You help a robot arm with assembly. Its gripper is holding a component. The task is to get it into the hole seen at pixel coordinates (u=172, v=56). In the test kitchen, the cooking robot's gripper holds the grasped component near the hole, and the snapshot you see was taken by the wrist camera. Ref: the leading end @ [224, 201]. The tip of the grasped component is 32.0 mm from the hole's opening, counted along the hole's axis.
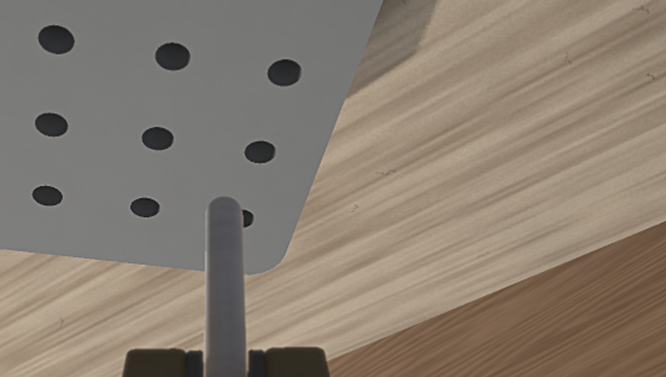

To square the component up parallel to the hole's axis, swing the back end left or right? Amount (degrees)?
0°
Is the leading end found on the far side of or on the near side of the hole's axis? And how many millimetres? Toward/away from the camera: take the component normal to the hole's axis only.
2 mm to the near side
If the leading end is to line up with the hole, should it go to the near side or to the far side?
far side
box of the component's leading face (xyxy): [215, 195, 232, 206]
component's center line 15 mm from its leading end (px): [225, 294]
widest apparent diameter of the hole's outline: 35 px
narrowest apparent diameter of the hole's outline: 28 px
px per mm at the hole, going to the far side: 5.1
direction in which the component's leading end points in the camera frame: [-0.01, -0.77, 0.64]
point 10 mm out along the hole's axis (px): [170, 100]
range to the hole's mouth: 14.3 cm
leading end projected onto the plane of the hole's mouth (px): [222, 45]
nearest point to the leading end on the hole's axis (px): [165, 212]
